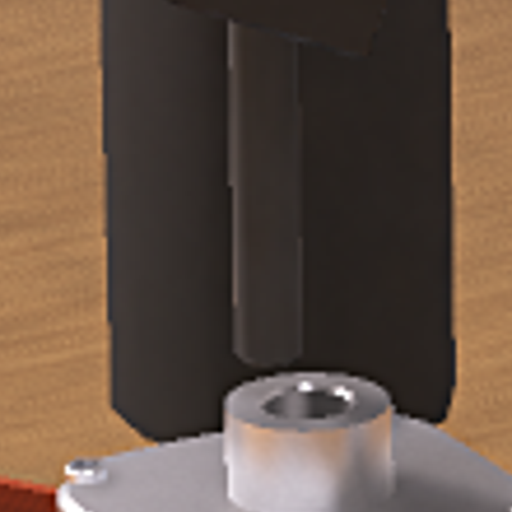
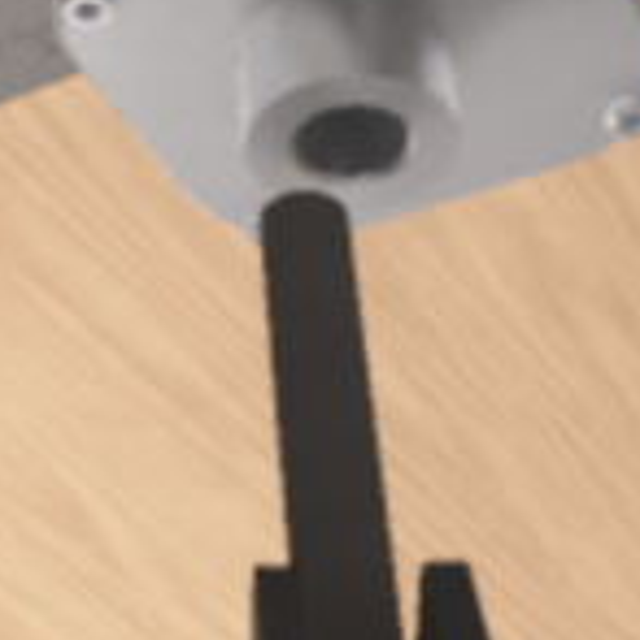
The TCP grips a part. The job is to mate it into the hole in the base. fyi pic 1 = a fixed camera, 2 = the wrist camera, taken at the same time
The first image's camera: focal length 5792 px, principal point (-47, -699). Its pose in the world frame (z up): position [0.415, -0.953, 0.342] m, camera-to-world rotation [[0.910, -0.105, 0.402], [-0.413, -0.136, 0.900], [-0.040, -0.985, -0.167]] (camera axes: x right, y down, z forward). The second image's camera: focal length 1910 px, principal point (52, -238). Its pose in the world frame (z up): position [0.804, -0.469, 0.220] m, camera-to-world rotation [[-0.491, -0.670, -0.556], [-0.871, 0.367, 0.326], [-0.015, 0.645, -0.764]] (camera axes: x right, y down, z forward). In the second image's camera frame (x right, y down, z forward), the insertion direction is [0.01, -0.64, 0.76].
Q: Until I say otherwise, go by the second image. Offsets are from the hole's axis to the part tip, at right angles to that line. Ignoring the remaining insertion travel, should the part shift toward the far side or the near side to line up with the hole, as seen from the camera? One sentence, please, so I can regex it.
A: It should shift toward the near side.

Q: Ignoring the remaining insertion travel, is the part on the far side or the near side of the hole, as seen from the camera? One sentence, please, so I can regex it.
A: It is on the far side.

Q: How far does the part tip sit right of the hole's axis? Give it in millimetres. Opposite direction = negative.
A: -4.6

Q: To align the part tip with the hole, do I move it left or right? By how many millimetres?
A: 4.6 mm right
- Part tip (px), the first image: (269, 356)
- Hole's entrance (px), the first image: (307, 402)
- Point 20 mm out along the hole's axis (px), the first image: (301, 222)
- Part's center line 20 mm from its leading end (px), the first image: (265, 178)
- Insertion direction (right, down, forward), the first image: [0.04, 0.99, 0.17]
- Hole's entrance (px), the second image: (352, 145)
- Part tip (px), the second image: (302, 212)
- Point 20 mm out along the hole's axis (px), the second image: (381, 363)
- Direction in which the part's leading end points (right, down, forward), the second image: [0.01, -0.63, 0.77]
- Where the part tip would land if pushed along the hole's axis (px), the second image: (299, 176)
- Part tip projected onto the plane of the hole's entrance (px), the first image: (270, 389)

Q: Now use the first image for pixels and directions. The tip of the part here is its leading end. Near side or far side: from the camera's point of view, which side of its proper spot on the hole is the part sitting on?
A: Far side
